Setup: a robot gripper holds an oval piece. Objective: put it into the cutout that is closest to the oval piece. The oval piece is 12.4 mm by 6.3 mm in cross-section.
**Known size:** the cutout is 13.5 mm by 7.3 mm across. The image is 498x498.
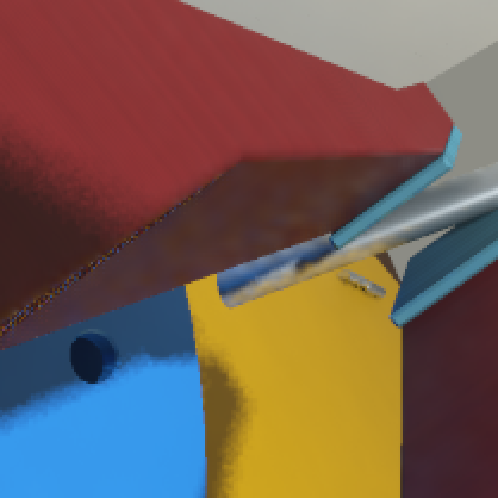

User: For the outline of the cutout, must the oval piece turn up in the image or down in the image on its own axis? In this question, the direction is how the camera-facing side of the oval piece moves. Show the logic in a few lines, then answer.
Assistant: Across its tip, its midline runs from (220, 263) to (235, 303)
Matched to the cutout, that would run from (222, 263) to (234, 305)
So it's rolled about 17° down in the image
=> Up
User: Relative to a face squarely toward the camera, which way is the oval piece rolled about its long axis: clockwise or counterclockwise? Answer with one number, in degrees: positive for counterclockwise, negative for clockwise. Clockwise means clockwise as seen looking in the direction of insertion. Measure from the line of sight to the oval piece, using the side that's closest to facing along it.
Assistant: 12
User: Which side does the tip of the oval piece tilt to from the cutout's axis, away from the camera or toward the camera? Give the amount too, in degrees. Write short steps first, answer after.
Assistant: If it were straight, the oval piece would be seen about 72° from end-on
It's seen about 76° from end-on
Its back end leans 76 - 72 = 4° away from the camera, so its tip points toward the camera
=> Toward, 4°
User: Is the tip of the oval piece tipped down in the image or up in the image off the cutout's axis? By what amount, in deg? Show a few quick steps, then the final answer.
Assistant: Tip at (228, 283)
30 mm back along its center line: (428, 210)
If it were straight, that would be at (427, 211)
The difference has a component of 0.1 px up in the image
At about 6.93 px/mm, that's 0.1 / 6.93 = 0.0 mm
Its back end leans asin(0.0 / 30) = 0° that way
=> 0°
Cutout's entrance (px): (96, 356)
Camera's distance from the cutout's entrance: 14.2 cm
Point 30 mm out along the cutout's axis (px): (295, 283)
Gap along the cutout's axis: 21.7 mm
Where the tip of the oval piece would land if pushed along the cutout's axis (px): (80, 337)
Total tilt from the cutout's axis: 4°
